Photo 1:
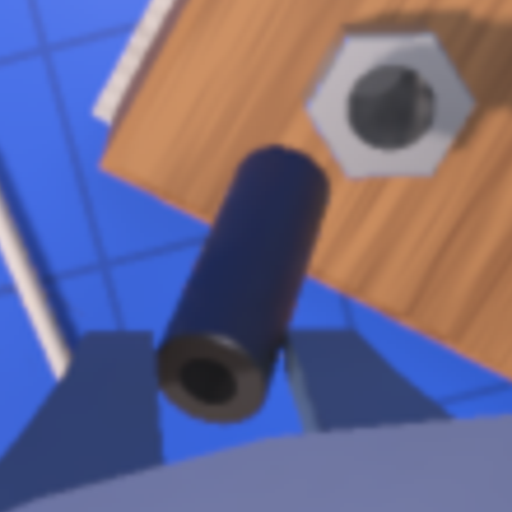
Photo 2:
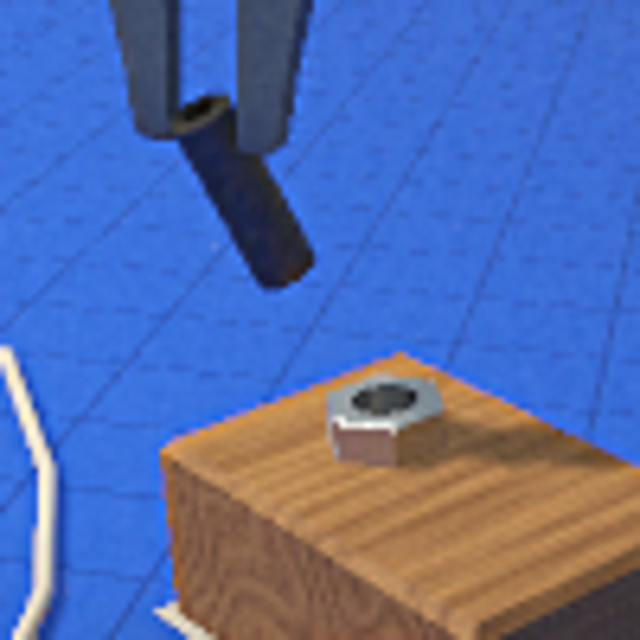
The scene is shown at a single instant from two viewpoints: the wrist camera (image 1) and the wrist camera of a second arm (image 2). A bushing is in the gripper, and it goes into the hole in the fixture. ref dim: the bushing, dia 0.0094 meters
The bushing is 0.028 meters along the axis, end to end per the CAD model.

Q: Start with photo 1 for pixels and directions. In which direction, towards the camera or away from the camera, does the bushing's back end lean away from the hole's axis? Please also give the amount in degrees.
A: away, 11°
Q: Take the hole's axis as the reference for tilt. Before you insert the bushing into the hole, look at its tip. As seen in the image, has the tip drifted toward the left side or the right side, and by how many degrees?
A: The right side, 19 degrees
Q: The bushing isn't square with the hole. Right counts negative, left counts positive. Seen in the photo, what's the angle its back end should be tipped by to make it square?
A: -19°
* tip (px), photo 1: [282, 186]
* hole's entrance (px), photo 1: [390, 107]
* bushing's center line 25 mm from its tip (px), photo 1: [216, 360]
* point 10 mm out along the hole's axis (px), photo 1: [403, 133]
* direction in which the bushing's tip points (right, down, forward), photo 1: [0.31, -0.49, 0.82]
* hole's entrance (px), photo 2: [384, 399]
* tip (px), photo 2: [286, 270]
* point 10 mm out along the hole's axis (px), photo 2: [380, 335]
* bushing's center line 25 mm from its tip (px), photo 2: [207, 125]
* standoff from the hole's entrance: 19.6 mm
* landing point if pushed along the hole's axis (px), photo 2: [298, 396]
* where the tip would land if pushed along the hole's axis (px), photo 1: [273, 129]
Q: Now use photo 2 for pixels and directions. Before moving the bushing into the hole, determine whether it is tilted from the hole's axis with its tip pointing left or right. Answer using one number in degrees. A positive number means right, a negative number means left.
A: 20
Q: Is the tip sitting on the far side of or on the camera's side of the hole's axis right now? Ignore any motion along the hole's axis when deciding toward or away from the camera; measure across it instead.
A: far side
